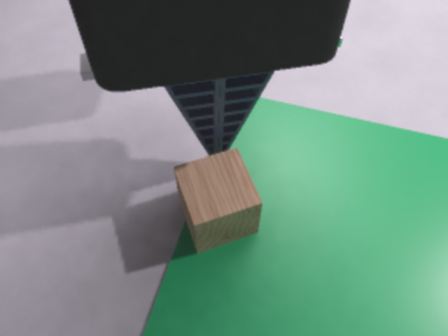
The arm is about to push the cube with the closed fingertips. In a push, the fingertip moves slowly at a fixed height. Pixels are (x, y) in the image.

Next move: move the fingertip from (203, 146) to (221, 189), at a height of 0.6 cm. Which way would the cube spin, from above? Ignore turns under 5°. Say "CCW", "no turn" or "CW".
CW
